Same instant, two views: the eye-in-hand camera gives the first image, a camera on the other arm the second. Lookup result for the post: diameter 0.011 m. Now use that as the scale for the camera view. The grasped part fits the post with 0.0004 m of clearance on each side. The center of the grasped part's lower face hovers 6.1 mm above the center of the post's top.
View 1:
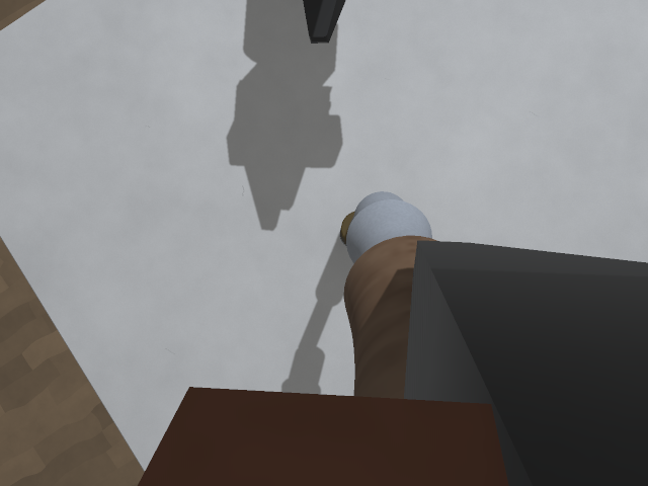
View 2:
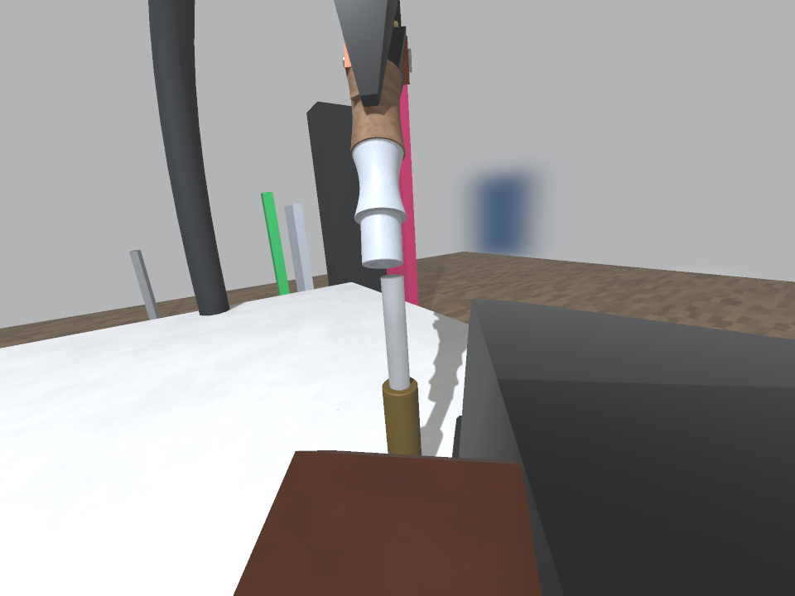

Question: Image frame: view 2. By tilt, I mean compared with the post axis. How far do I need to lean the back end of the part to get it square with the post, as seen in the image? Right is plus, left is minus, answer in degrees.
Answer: -2°
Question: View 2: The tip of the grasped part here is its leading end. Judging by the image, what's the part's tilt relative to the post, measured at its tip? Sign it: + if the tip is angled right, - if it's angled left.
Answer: -2°
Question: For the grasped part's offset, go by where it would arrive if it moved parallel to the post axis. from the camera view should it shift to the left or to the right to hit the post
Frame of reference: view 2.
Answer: to the right
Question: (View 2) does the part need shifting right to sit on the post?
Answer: yes
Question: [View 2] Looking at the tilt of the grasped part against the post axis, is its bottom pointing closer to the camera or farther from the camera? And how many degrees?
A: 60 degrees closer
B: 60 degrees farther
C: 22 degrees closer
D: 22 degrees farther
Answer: C
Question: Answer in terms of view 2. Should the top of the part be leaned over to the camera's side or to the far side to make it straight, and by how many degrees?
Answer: To the camera's side, 22 degrees.
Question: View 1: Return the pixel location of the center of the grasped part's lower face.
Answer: [381, 218]
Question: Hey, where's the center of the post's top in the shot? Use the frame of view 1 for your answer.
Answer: [368, 219]
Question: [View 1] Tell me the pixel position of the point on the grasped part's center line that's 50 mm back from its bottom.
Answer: [403, 283]
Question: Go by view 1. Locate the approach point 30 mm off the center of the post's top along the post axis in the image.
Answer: [377, 210]
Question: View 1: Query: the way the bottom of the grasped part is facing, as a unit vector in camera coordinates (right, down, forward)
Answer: [0.04, -0.36, 0.93]
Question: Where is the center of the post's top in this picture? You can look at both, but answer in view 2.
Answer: [391, 276]
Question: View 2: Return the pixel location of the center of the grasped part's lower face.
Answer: [382, 264]
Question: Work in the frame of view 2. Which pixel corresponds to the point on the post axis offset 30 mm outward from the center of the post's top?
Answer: [387, 211]
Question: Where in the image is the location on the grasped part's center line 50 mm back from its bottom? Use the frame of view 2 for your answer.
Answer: [378, 165]
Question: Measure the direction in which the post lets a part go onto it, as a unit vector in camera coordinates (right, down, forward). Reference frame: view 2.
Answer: [0.07, 0.96, 0.26]
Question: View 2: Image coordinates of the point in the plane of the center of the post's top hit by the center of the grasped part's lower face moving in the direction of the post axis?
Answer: [383, 276]
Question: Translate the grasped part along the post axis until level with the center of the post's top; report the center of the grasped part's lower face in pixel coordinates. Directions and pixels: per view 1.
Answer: [379, 219]
